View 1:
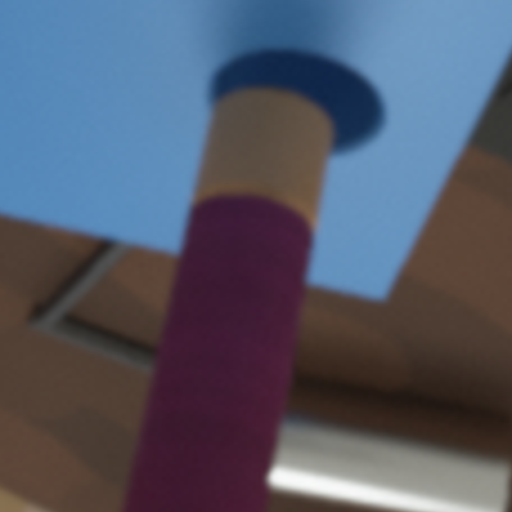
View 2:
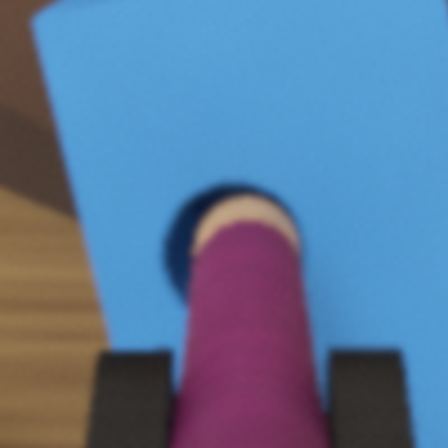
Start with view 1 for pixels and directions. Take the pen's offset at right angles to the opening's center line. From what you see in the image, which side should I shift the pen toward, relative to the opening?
The right
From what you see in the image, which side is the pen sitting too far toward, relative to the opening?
The left
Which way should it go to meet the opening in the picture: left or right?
Right
